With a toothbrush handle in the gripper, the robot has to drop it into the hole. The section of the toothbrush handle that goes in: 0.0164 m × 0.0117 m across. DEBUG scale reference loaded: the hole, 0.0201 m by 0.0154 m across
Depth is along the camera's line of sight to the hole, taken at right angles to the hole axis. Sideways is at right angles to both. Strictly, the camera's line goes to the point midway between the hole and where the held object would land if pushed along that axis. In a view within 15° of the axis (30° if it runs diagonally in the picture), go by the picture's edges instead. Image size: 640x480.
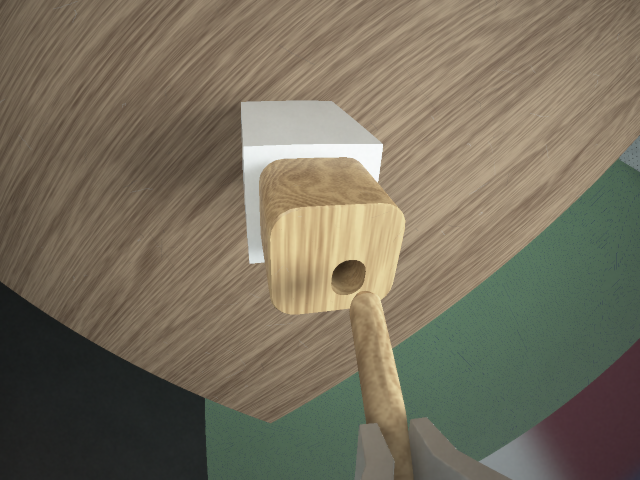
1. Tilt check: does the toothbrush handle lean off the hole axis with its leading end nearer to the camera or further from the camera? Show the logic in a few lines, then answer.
If it were straight, the toothbrush handle would be seen about 47° from end-on
It's seen about 51° from end-on
Its tail end leans 51 - 47 = 4° further from the camera, so its leading end points nearer to the camera
Final answer: Nearer

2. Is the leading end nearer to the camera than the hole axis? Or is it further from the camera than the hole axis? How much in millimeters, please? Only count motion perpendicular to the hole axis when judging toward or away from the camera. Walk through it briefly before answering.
Leading end at (363, 298), hole at (348, 278)
Gap along the axis ≈ 16.7 mm
Pushed straight in, it lands at (351, 273)
Its miss has a component of 3.4 px nearer to the camera
Scale that way ≈ 1.67 px/mm
Offset = 3.4 / 1.67 = 2.0 mm
Final answer: Nearer, 2.0 mm

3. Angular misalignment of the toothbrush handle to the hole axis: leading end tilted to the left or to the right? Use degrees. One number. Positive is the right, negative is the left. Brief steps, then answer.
Leading end at (363, 298)
50 mm back along its center line: (385, 416)
If it were straight, that would be at (410, 404)
The difference has a component of 27.8 px to the left
At about 3.18 px/mm, that's 27.8 / 3.18 = 8.7 mm
Its tail end leans asin(8.7 / 50) = 10° that way, so its leading end points to the right
Final answer: +10

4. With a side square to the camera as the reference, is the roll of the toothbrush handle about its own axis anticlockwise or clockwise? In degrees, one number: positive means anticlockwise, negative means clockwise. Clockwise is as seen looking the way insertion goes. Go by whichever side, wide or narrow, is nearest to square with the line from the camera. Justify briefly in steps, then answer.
Across its leading end, its midline runs from (354, 298) to (371, 298)
Square to the camera, that would run from (354, 300) to (371, 297)
So it's rolled about 16° clockwise
Final answer: -16

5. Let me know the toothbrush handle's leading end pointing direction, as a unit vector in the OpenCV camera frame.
[-0.07, -0.65, 0.75]

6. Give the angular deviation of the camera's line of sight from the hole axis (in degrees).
43 degrees
